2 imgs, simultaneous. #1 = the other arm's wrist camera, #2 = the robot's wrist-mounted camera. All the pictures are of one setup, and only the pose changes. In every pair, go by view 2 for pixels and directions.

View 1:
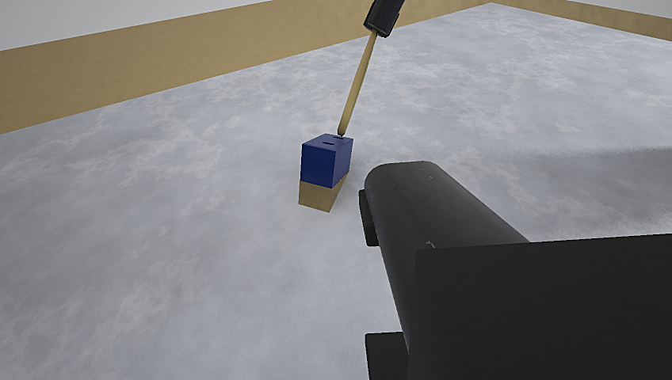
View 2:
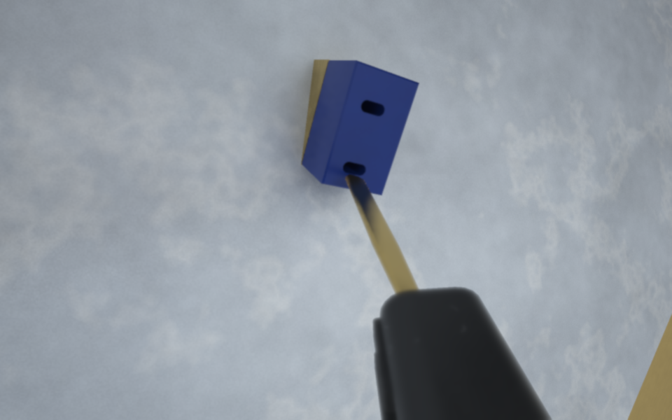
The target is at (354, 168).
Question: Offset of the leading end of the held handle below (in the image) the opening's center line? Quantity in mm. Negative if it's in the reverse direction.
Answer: +3.3

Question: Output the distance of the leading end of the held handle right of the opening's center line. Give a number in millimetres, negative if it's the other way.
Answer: -1.2

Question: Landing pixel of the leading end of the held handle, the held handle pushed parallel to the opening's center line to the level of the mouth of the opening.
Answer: (352, 175)

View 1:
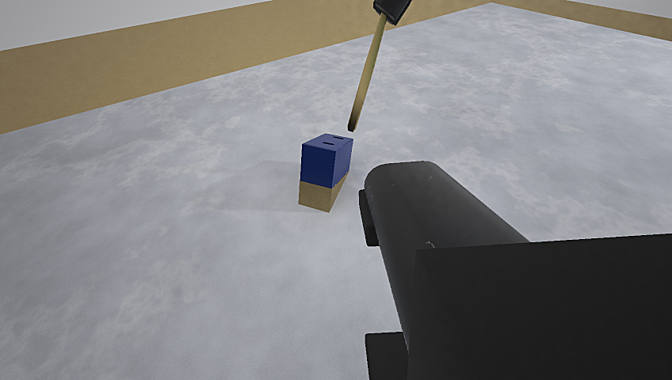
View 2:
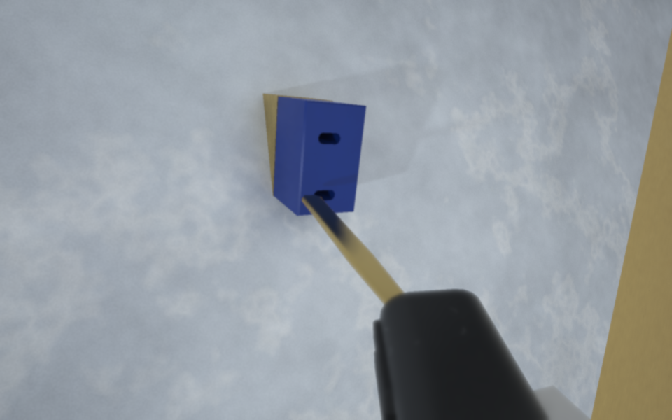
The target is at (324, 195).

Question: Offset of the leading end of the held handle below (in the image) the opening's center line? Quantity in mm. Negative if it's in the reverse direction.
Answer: -4.1

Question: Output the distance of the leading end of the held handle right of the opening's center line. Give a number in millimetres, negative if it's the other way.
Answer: -12.4

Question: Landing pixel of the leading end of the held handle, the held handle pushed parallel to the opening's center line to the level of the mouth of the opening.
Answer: (301, 191)

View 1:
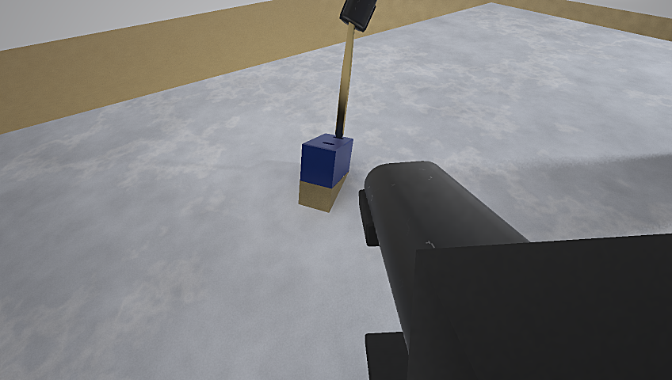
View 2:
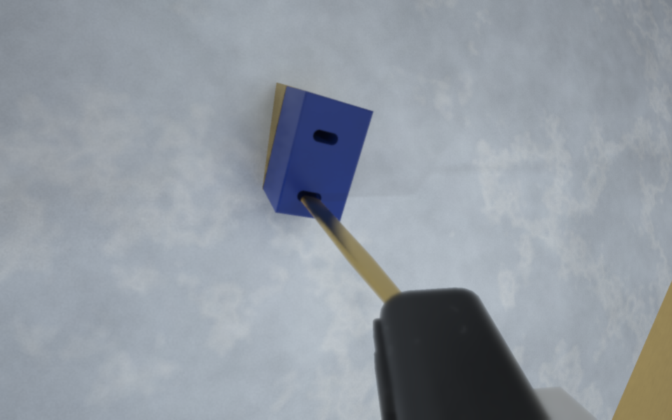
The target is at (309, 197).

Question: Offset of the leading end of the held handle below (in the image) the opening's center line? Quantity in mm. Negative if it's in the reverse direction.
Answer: +0.3

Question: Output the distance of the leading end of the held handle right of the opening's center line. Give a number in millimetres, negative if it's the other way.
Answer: -0.5

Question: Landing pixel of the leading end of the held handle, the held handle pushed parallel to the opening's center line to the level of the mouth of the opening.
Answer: (308, 198)

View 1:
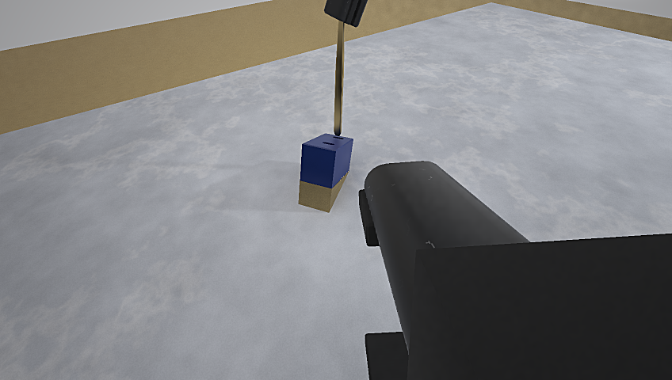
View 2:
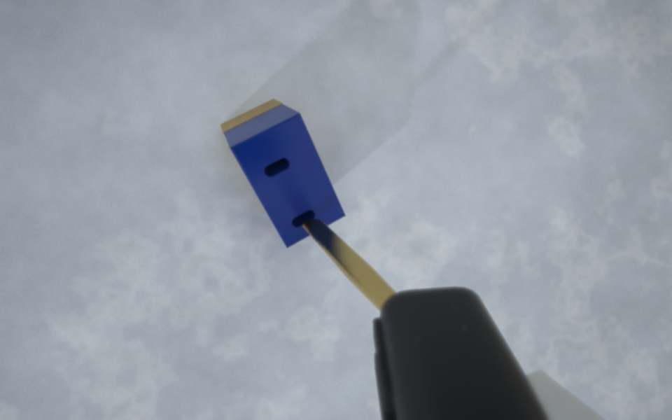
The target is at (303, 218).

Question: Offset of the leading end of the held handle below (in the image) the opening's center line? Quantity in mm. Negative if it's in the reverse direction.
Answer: +1.1

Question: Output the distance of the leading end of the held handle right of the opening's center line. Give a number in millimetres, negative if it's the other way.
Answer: +2.7

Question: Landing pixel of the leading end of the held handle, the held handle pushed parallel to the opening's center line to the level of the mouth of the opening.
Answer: (309, 220)
